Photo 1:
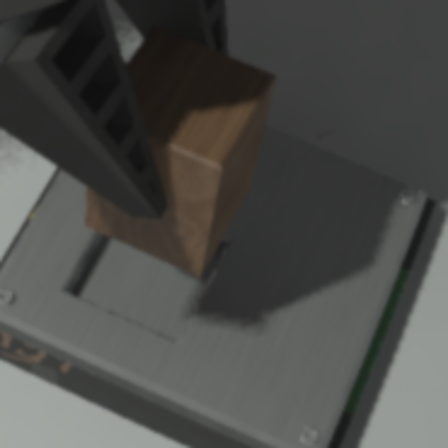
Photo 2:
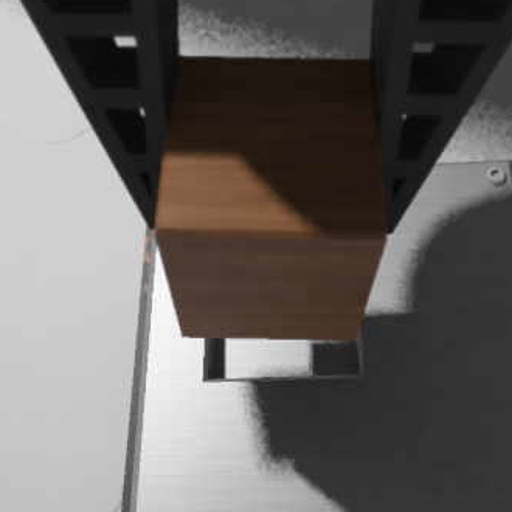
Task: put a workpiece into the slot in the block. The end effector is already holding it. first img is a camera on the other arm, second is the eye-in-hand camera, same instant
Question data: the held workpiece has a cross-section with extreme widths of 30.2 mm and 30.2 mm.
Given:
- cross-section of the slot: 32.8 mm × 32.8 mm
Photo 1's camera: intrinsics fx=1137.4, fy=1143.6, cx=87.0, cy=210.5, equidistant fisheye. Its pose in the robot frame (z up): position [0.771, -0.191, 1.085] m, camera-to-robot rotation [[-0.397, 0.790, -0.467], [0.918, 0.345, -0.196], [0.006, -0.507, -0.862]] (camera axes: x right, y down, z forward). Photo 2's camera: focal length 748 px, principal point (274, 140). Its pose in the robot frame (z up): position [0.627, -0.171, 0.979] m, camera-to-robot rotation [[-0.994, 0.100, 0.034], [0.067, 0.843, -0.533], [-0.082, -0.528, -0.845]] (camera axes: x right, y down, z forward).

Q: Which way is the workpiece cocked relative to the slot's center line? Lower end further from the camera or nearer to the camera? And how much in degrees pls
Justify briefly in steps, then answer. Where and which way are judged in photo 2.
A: If it were straight, the workpiece would be seen about 23° from end-on
It's seen about 24° from end-on
Its rear end leans 24 - 23 = 1° further from the camera, so its lower end points nearer to the camera
So: Nearer, 1 deg
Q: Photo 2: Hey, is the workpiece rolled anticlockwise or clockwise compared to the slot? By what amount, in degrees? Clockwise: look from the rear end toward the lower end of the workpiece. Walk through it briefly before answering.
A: Across its lower end, its midline runs from (193, 259) to (347, 262)
Matched to the slot, that would run from (192, 261) to (347, 260)
So it's rolled about 2° clockwise
So: Clockwise, 2 deg
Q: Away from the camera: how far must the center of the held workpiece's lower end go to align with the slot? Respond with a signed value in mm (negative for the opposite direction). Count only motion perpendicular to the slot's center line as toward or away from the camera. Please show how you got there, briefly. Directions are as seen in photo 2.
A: Photo 2: lower end at (270, 261), slot at (281, 301)
Photo 1: lower end at (169, 207), slot at (147, 265)
Let g be the gap along the axis, d the offset away from photo 2's camera, and s the offset to the right in photo 2
s ≈ -0.5 mm
In photo 2 it looks 7.7 mm out along the axis: 0.35 g + 0.94 d = 7.7
In photo 1 it looks 14.3 mm out along the axis: 0.47 g + 0.13 d + 0.87 s = 14.3
Solving: g = 32.4 mm, d = -3.9 mm
So: 3.9
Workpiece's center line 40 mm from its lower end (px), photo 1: (185, 97)
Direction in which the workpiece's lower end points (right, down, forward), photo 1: [-0.03, 0.59, 0.81]
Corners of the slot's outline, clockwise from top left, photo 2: (212, 238), (349, 232), (359, 373), (207, 378)
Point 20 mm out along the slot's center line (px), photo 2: (274, 267)
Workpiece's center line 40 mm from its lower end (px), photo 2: (272, 143)
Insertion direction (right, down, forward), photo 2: [0.08, 0.53, 0.85]
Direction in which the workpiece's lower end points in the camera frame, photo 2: [-0.01, 0.55, 0.84]
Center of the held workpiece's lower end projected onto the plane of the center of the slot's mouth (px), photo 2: (282, 318)
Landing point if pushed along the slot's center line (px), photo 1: (160, 270)
